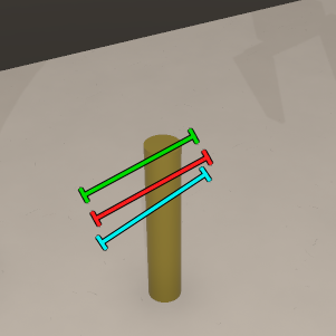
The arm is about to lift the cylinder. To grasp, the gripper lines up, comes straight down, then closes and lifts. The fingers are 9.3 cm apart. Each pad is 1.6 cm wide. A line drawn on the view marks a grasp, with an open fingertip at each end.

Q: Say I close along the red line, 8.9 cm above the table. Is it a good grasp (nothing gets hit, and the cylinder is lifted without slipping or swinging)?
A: Yes.
